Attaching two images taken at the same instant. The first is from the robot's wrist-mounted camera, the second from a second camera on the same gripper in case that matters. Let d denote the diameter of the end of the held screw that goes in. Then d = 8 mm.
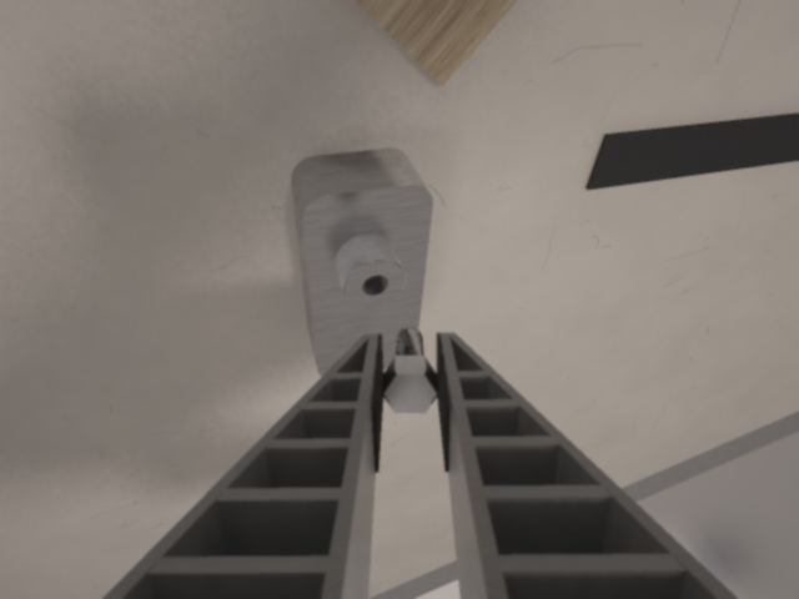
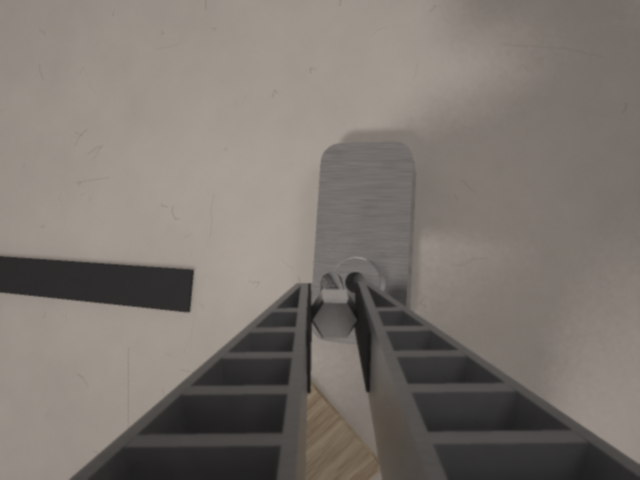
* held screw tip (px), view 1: [409, 337]
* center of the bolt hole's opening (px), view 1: [375, 285]
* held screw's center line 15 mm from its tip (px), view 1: [409, 364]
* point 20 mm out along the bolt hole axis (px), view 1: [393, 331]
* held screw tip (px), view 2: [331, 281]
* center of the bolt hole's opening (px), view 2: [355, 282]
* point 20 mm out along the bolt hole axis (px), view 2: [344, 282]
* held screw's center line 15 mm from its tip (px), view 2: [333, 299]
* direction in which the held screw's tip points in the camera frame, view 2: [0.00, -0.27, 0.96]
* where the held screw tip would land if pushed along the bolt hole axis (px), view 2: [346, 281]
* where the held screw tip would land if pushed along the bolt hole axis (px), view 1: [386, 283]

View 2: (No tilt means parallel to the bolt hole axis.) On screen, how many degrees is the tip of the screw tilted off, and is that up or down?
22°, up

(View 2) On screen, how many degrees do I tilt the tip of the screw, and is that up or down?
22°, down

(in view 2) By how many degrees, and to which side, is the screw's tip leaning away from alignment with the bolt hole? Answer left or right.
16 degrees, left

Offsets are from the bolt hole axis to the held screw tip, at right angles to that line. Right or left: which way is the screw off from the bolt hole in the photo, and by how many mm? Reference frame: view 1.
Right, 3.6 mm
